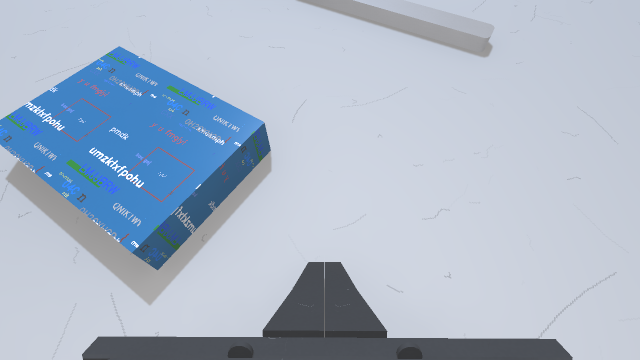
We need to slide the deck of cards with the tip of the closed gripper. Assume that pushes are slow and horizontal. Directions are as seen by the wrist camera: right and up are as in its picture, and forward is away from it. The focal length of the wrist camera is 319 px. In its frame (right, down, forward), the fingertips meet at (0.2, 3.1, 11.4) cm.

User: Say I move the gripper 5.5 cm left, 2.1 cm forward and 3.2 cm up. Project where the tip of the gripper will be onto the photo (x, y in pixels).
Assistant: (193, 177)

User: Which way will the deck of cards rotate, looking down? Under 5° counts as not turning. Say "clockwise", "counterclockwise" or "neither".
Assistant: neither
